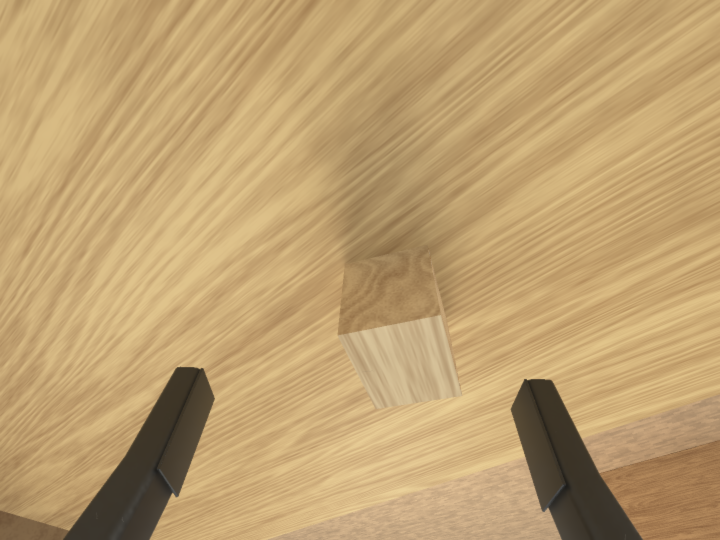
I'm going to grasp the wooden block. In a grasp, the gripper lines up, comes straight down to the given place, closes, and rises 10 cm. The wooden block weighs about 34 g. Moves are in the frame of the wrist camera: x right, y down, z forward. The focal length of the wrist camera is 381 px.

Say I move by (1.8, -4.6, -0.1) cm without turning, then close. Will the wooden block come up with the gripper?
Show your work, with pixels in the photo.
Open fingertips: (261, 245) and (571, 254)
Their height above the table: 1.9 cm
Way in: clear.
Between the pads: nothing. They close 0.2 cm to the side of it.
Answer: No.

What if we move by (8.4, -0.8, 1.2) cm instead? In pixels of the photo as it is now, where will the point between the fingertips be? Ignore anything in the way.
(594, 357)
